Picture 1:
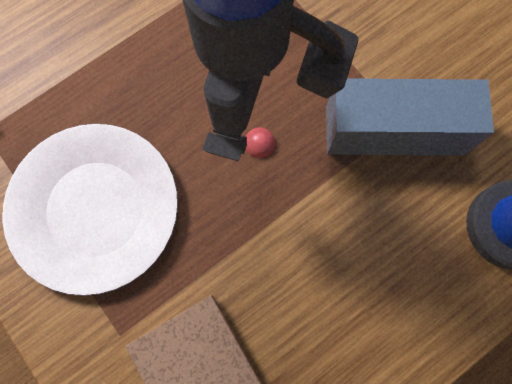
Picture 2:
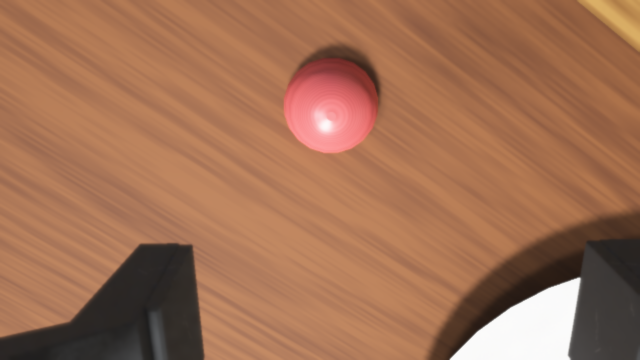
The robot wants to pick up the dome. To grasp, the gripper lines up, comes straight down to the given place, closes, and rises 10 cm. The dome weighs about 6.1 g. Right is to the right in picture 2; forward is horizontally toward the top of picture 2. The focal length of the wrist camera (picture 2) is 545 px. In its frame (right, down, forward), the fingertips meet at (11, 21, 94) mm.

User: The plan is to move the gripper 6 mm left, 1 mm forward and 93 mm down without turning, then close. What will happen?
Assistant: The fingers miss it, and close on air.

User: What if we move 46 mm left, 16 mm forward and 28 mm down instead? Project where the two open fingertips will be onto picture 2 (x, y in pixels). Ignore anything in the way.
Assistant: (7, 161) and (311, 157)

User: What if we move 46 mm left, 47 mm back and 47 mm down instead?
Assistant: (86, 353) and (314, 352)

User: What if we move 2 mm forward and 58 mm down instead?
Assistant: (245, 178) and (485, 175)

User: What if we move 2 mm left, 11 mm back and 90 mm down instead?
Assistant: (256, 182) and (450, 180)
